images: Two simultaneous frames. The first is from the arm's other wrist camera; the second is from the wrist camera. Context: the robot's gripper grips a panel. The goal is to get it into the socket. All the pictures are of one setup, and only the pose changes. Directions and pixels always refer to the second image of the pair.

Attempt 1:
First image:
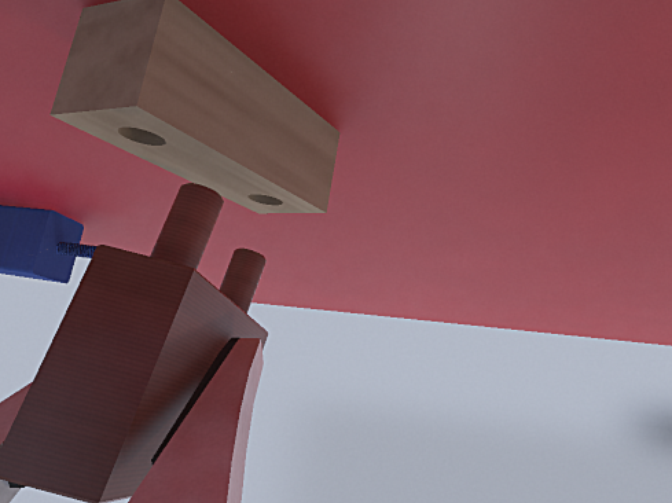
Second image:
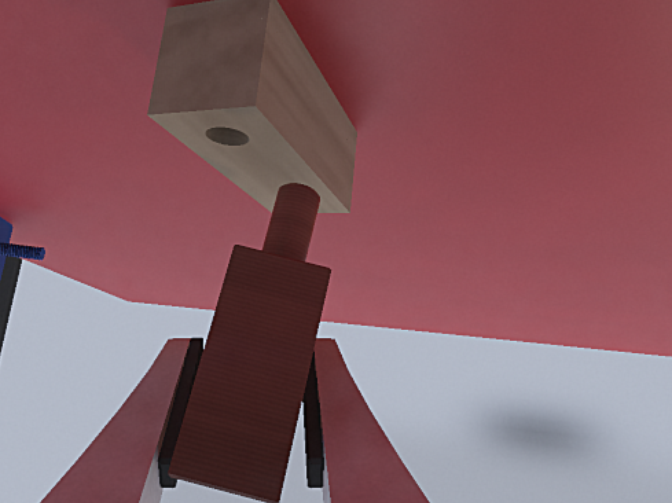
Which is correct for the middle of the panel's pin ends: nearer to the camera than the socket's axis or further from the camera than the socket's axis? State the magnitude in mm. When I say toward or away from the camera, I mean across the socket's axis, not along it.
nearer, 1.0 mm
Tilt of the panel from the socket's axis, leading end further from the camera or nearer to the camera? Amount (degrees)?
further, 6°
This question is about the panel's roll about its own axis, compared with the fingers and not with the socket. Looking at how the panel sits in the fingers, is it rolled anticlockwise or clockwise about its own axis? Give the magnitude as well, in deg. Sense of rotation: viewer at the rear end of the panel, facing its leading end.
clockwise, 4°
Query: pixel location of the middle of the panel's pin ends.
(292, 226)
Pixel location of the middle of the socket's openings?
(265, 172)
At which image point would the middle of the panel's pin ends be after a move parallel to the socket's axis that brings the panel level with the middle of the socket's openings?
(297, 174)

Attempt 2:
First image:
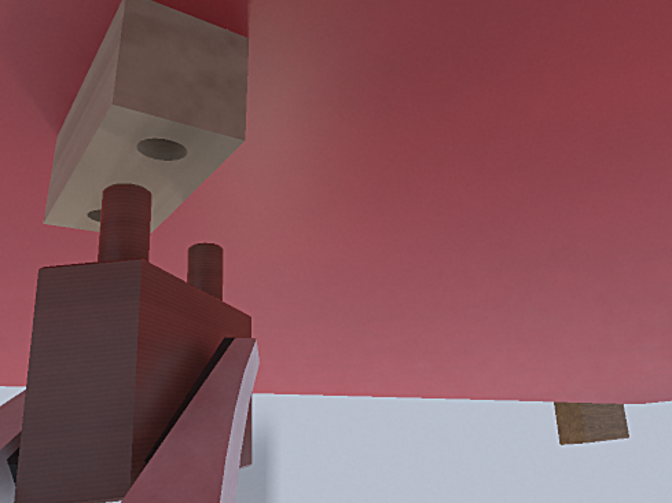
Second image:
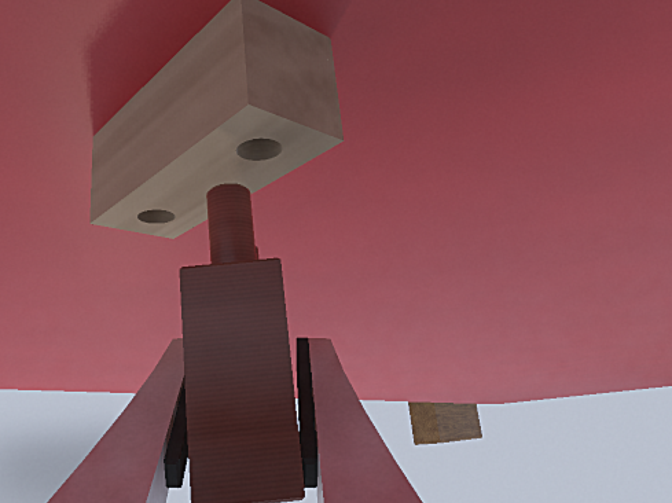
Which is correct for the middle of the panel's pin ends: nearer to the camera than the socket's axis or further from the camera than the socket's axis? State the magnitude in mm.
further, 4.6 mm
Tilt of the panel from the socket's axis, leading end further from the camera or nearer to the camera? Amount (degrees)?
nearer, 3°
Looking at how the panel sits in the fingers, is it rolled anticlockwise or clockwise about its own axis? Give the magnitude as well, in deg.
0°
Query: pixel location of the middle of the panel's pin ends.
(235, 222)
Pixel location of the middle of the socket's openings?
(202, 187)
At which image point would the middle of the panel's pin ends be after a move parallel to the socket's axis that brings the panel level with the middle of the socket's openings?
(234, 196)

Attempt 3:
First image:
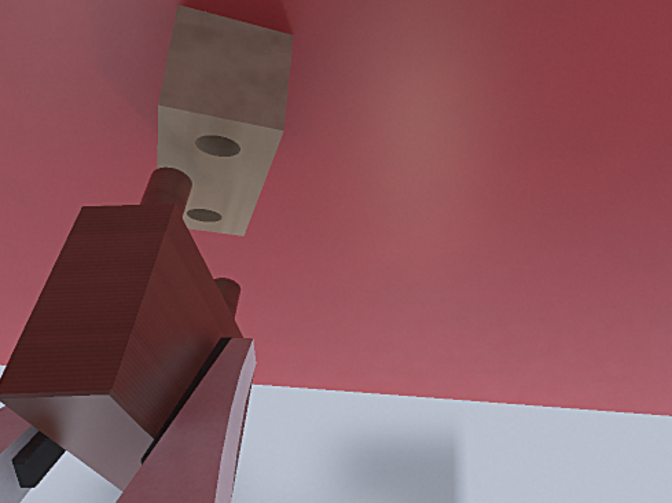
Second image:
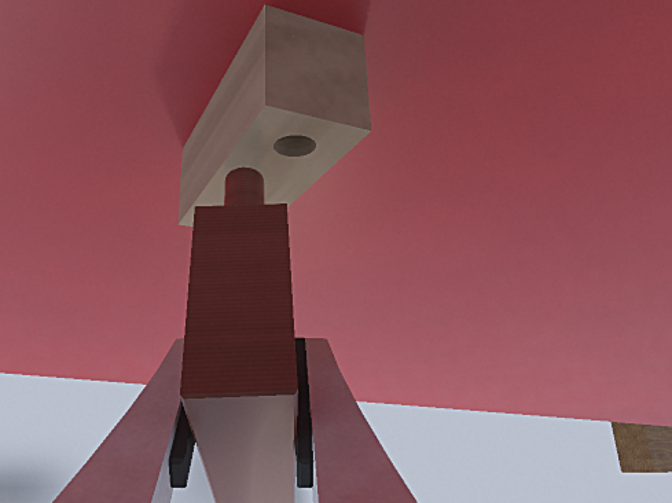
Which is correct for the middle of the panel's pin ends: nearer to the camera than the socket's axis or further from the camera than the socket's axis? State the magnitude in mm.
further, 4.8 mm
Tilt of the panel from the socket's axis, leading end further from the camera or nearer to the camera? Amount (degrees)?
further, 18°
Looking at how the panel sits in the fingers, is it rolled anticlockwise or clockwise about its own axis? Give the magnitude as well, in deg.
0°
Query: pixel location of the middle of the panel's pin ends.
(249, 237)
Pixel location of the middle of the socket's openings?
(259, 185)
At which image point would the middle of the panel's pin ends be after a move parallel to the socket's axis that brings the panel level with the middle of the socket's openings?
(249, 195)

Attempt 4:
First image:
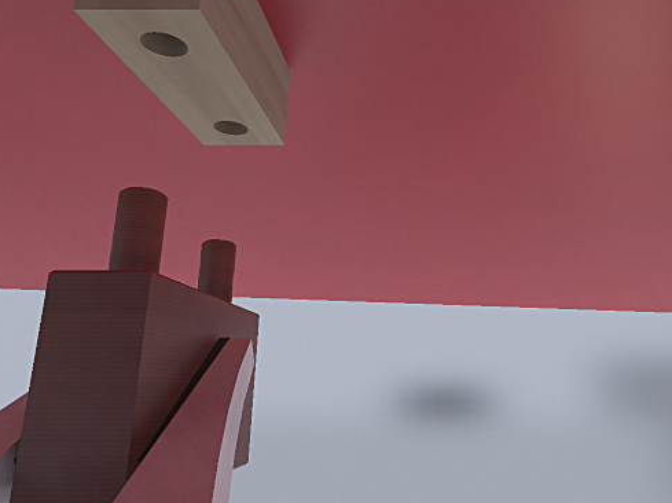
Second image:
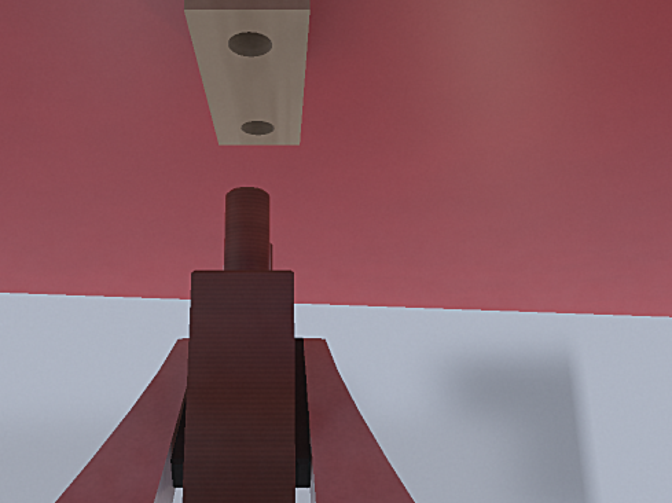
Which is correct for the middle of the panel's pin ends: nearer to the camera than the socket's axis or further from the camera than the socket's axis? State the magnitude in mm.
0.0 mm
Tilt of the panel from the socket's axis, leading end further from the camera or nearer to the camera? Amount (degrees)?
0°
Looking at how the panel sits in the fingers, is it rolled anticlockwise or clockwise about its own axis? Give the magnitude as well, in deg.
0°
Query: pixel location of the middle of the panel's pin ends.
(252, 221)
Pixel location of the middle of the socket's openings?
(254, 92)
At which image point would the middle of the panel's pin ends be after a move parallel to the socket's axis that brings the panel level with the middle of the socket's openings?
(254, 92)
